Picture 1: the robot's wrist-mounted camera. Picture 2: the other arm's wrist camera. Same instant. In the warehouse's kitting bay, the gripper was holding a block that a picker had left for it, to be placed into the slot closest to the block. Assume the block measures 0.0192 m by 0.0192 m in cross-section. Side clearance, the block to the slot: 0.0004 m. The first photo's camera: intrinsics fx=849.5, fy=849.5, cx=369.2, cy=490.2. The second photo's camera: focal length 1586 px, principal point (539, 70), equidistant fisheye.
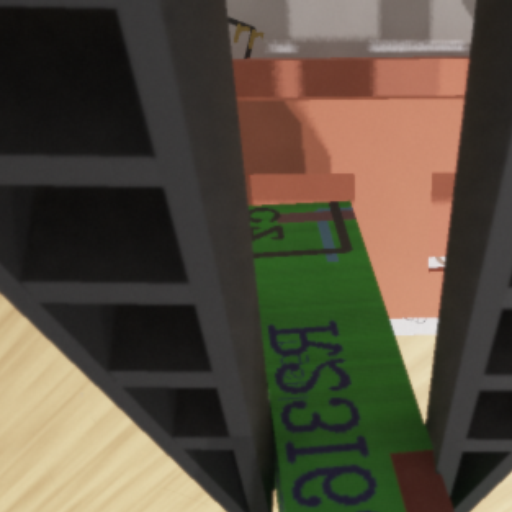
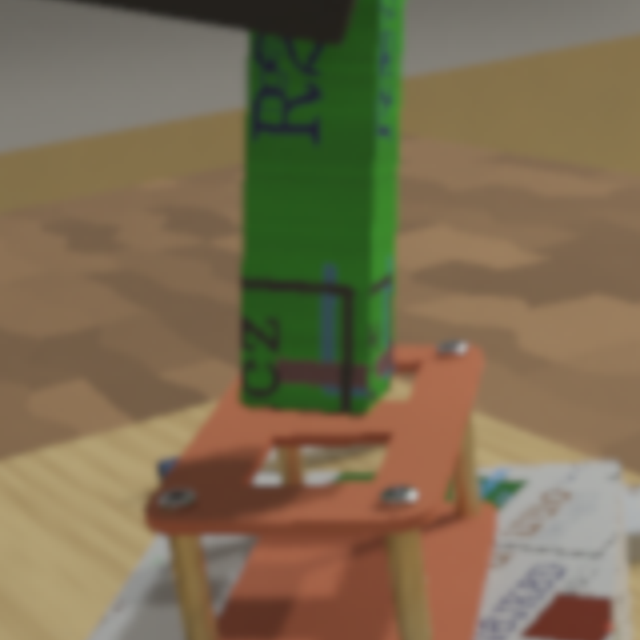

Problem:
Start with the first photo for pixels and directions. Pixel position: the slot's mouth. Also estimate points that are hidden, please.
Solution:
(304, 225)

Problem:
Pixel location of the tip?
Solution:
(298, 249)

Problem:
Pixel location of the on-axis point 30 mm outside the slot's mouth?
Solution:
(297, 293)

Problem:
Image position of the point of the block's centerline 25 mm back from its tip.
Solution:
(314, 323)

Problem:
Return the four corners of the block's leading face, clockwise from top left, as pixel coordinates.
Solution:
(248, 207), (345, 203), (344, 288), (254, 293)

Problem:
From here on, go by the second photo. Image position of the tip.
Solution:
(317, 401)

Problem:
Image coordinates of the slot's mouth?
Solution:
(320, 457)

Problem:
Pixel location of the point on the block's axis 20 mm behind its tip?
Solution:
(320, 269)

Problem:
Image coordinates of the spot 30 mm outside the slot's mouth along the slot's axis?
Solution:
(297, 269)

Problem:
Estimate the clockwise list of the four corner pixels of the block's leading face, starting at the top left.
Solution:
(245, 408), (276, 385), (386, 393), (363, 418)

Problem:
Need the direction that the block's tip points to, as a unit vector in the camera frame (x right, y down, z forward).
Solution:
[-0.04, 1.00, 0.00]

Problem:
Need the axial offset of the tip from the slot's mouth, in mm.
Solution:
9.5

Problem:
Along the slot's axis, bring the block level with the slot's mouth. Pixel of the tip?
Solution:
(325, 459)

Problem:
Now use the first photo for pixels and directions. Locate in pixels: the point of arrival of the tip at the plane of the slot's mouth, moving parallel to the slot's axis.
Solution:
(300, 230)

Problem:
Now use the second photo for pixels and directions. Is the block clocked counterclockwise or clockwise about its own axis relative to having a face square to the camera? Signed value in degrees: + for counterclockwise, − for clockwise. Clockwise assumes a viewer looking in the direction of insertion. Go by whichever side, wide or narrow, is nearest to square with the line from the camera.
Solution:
-13

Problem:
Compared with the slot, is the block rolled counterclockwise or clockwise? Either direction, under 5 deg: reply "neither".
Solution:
neither

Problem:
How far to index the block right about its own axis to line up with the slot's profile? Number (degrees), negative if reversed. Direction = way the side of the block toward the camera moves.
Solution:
1

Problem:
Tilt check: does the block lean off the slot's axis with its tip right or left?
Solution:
Left

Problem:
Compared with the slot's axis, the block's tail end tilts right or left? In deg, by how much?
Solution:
8 deg right

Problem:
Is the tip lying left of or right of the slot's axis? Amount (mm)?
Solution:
0.7 mm right

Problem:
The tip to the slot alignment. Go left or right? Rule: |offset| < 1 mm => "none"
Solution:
none

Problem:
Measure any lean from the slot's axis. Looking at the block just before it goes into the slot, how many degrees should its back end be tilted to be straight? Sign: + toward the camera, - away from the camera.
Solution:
+7°

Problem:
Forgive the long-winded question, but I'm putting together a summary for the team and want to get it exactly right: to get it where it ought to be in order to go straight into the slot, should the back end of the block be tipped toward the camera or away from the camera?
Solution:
Toward

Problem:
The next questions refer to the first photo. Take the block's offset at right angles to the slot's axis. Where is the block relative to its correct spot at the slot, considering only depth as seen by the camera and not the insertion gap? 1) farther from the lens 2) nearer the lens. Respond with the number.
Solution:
1

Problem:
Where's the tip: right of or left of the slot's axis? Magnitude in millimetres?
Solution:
0.6 mm left
